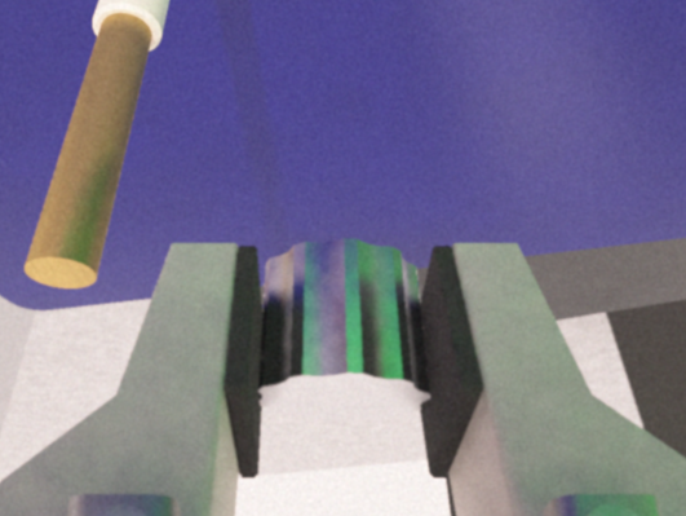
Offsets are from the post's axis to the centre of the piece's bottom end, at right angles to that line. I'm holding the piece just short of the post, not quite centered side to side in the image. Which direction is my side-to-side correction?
Leftward.
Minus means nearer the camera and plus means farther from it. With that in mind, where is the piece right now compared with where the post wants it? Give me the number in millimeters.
-7 mm
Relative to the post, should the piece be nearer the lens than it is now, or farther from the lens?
Farther
